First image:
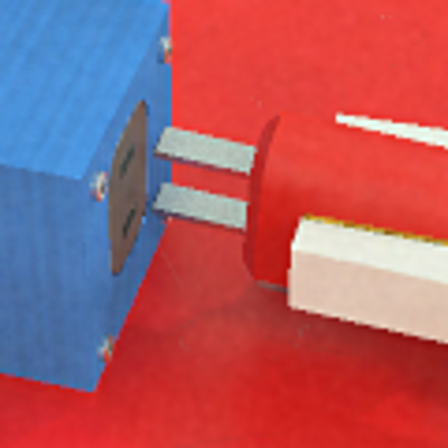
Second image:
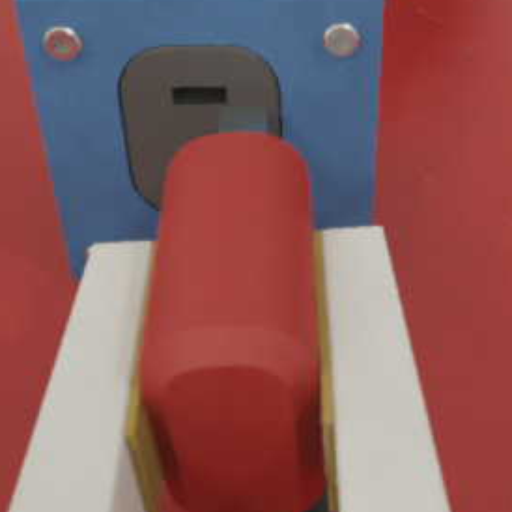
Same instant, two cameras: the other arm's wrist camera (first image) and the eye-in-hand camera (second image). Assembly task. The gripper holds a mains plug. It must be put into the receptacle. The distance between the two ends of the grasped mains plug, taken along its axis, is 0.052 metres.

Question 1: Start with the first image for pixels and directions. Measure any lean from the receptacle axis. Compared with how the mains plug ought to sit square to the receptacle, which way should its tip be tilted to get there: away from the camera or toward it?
Away from the camera
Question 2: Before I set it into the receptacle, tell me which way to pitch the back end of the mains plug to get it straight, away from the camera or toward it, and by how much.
Toward the camera by 1.8°
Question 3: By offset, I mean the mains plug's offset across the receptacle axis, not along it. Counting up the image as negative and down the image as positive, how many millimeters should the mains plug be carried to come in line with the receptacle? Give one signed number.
+4 mm
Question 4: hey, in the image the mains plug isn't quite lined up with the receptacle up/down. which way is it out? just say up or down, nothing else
up
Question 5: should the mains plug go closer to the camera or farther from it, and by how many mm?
closer to the camera, 5 mm
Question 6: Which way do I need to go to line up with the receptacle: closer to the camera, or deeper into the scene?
Closer to the camera.
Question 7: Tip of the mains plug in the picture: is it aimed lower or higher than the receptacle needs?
higher
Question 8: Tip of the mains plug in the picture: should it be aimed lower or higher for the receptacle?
lower
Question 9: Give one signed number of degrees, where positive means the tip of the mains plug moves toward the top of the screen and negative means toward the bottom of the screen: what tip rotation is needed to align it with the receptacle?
-2.8
